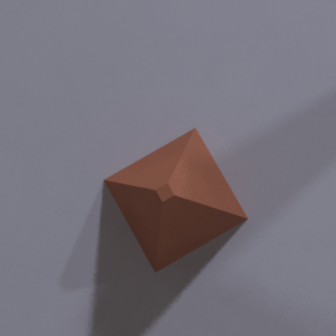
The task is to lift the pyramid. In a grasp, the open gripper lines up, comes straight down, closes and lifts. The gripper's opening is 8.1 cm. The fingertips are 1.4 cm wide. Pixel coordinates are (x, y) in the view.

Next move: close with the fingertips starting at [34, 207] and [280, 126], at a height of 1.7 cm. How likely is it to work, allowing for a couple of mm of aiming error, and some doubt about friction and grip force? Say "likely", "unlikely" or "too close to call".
too close to call
